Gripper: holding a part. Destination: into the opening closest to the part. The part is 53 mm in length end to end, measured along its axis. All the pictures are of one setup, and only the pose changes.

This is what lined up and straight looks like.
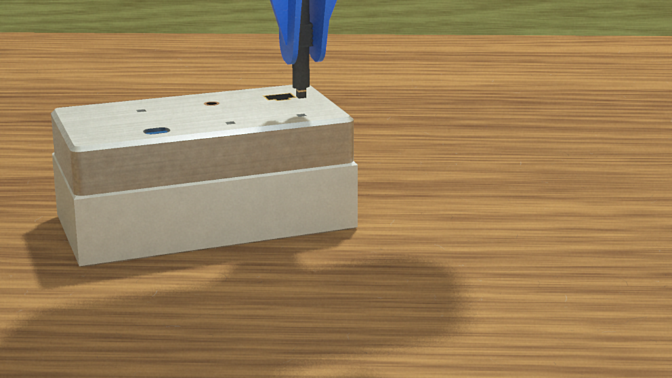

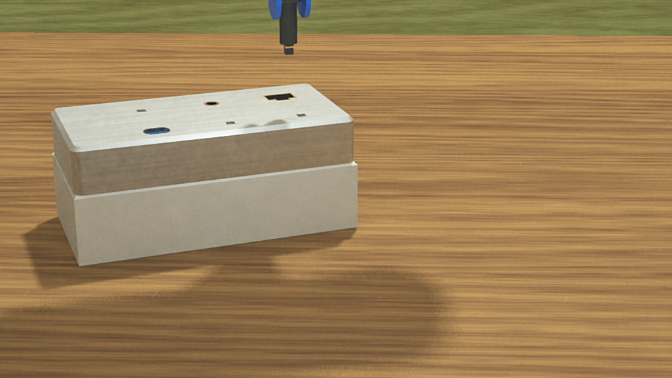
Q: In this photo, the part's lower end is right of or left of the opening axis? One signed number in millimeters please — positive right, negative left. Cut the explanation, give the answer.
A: -4.9
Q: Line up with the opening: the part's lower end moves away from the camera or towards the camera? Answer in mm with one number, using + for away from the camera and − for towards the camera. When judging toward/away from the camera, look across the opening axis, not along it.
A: -2.6
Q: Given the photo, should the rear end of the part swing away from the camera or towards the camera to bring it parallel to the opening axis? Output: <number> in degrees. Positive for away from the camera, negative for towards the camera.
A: 0
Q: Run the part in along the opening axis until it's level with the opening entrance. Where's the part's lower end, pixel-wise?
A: (289, 113)

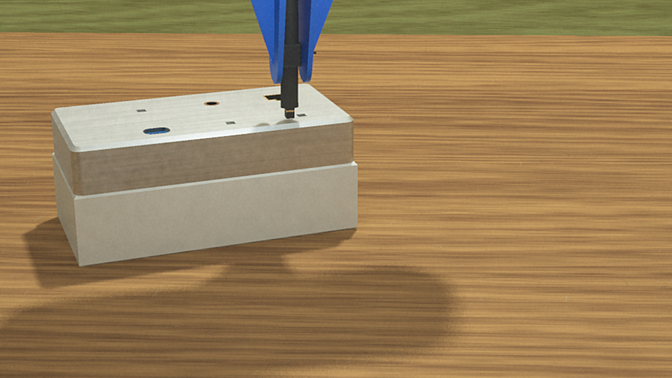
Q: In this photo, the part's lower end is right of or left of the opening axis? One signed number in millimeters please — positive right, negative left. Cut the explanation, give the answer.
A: -4.9
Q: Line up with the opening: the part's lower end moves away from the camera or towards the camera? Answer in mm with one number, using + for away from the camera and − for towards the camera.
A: 6.6
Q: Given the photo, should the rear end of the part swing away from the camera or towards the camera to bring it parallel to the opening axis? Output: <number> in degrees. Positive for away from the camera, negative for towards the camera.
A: -1
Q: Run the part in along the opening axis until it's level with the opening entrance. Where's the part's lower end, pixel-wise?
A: (289, 120)

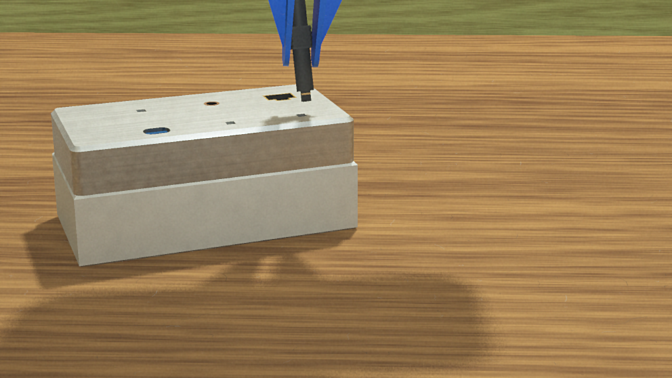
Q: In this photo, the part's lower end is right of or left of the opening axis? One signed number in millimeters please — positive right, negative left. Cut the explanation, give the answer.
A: 2.2
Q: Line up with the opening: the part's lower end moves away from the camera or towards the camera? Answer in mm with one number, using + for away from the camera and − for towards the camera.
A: -1.3
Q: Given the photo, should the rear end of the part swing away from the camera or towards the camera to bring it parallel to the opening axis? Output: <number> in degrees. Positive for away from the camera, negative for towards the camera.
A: -13
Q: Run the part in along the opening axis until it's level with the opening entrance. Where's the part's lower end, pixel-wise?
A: (306, 114)

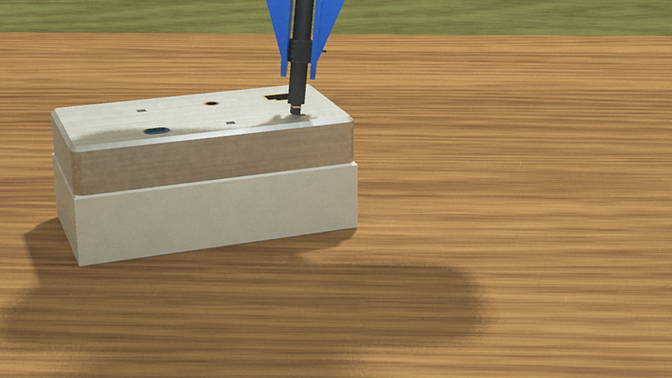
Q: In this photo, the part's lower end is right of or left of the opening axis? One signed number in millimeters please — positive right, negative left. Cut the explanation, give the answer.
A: -2.6
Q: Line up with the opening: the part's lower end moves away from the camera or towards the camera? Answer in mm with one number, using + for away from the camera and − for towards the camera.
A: -0.5
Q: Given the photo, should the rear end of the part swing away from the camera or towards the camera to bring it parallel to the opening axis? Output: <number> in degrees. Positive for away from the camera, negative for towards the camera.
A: -6
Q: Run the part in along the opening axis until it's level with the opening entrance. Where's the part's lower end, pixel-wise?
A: (295, 114)

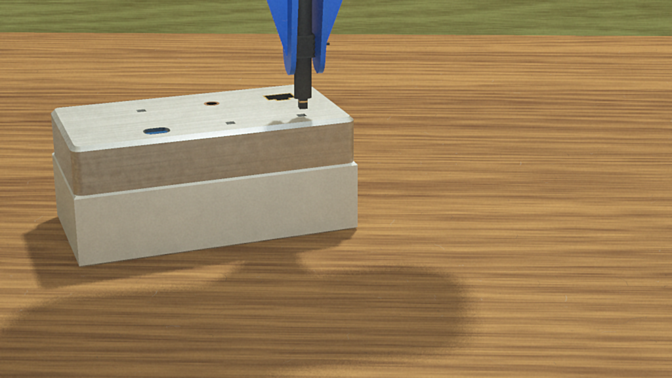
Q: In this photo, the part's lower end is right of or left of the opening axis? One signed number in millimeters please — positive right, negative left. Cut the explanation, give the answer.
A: 0.6
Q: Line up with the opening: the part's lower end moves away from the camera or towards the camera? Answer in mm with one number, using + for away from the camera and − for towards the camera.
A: 2.6
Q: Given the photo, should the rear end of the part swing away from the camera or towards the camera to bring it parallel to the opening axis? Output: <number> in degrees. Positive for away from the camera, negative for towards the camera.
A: 0
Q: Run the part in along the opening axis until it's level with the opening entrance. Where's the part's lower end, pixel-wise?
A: (303, 117)

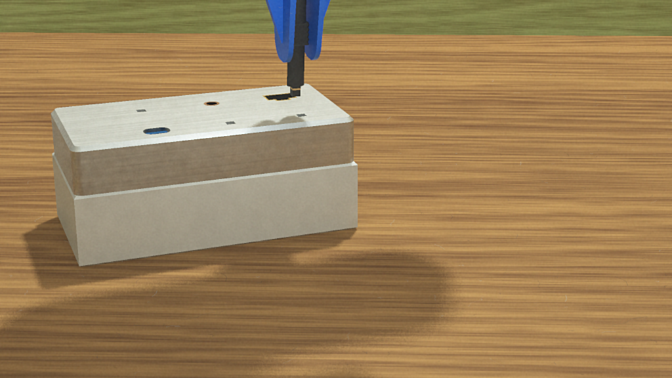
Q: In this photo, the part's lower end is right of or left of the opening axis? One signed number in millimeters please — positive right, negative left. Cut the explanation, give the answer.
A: -2.5
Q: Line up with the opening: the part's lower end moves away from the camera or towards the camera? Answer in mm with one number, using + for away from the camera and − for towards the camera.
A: -1.1
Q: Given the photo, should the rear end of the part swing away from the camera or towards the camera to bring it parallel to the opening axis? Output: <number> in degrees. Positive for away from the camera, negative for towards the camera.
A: 1
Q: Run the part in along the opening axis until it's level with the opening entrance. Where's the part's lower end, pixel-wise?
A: (295, 114)

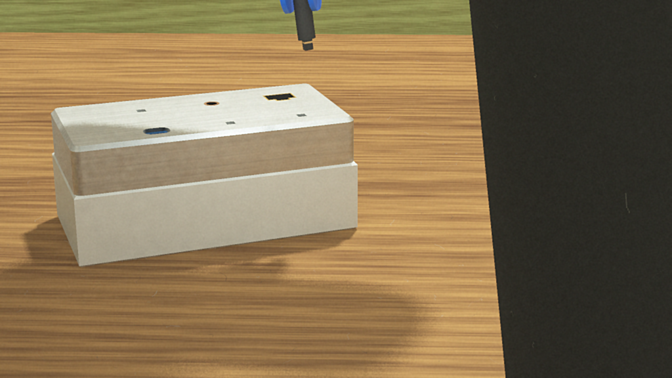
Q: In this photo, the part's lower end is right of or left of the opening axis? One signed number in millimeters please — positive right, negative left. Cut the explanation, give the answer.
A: 3.1
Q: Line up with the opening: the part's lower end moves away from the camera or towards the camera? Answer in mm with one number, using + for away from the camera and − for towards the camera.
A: 4.2
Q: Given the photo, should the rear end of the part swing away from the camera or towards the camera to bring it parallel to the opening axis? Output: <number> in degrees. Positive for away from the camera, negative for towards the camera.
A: -3
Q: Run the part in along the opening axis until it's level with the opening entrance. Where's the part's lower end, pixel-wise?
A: (308, 118)
